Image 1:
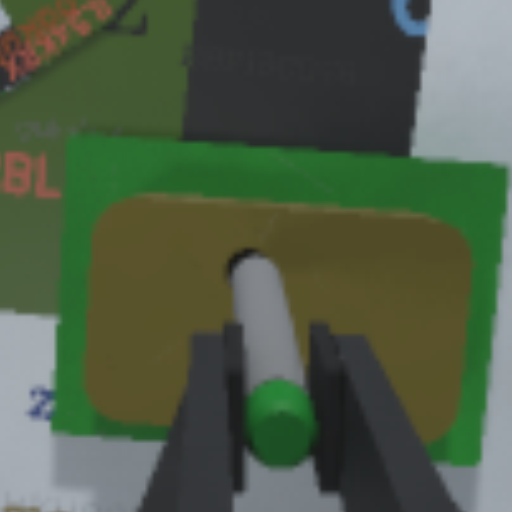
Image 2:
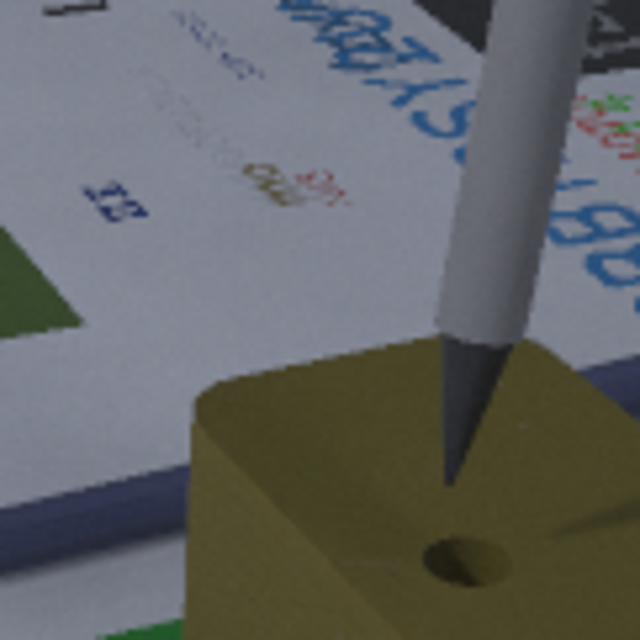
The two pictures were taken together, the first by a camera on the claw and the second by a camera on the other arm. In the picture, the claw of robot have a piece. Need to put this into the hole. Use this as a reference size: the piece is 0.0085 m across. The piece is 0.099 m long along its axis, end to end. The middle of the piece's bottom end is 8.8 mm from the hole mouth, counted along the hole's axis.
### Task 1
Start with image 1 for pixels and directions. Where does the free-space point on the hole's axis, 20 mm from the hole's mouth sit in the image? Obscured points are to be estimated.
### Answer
(246, 281)

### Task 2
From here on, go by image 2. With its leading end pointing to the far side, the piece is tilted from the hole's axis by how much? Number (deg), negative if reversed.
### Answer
-7

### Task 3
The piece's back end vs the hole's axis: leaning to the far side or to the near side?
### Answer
Far side

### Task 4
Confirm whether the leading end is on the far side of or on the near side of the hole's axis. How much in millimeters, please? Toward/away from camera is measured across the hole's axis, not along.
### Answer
0.9 mm to the near side

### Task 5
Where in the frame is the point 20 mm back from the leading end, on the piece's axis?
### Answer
(488, 284)

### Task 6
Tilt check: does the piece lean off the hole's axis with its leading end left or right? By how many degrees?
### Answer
4 degrees left

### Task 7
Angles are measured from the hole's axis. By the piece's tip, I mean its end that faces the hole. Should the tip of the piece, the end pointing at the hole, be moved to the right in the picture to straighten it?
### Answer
Yes

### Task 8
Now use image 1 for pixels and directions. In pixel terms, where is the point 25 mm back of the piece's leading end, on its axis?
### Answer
(258, 292)

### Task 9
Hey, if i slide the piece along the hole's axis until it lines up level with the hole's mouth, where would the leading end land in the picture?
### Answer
(253, 258)

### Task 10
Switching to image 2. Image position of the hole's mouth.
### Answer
(467, 561)

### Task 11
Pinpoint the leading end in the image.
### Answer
(448, 485)

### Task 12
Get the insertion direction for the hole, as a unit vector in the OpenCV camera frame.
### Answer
[-0.02, 0.77, 0.64]

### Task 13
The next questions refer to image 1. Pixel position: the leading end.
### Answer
(252, 261)

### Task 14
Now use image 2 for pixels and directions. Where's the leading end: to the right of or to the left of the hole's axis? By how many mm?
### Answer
2.7 mm left

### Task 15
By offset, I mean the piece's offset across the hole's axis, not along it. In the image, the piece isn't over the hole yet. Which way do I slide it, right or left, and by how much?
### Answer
Right, 2.7 mm

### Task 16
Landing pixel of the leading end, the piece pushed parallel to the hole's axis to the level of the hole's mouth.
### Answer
(439, 563)

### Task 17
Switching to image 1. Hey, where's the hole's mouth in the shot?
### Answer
(248, 272)
